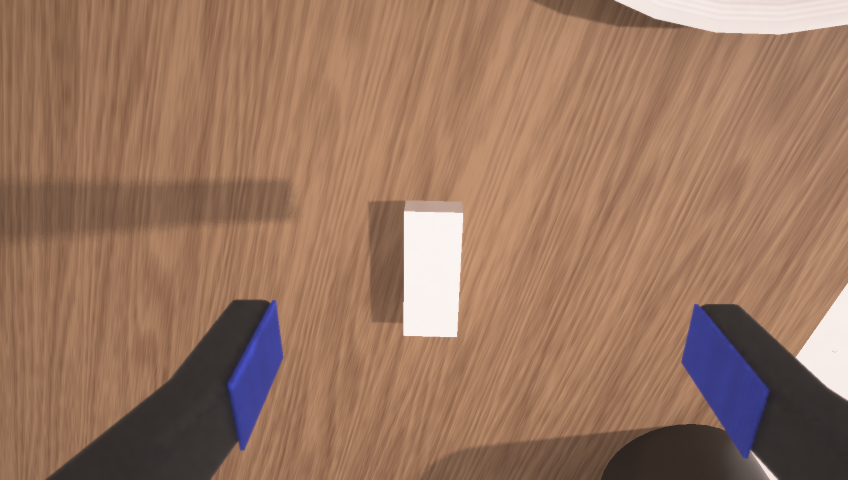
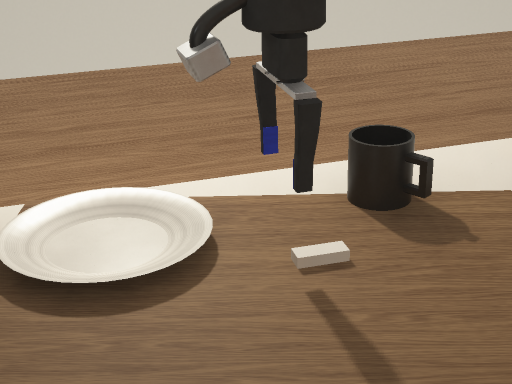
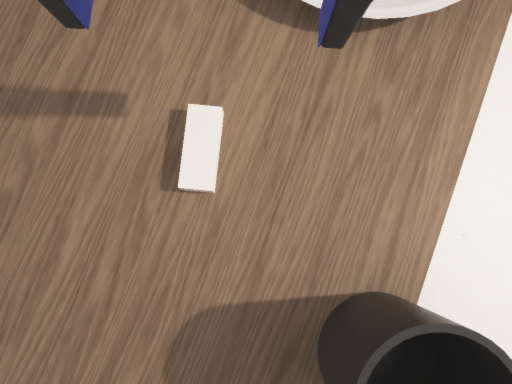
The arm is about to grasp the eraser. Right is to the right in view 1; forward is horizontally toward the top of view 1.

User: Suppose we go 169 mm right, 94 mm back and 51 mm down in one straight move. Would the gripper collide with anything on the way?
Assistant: No.
